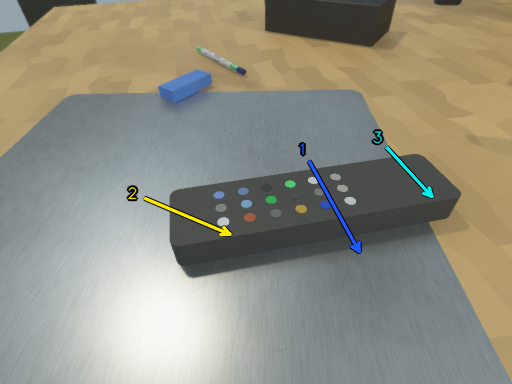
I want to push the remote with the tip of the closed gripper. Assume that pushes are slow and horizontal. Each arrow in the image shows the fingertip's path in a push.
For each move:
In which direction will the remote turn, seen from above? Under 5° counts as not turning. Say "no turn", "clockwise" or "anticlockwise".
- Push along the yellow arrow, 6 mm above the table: anticlockwise
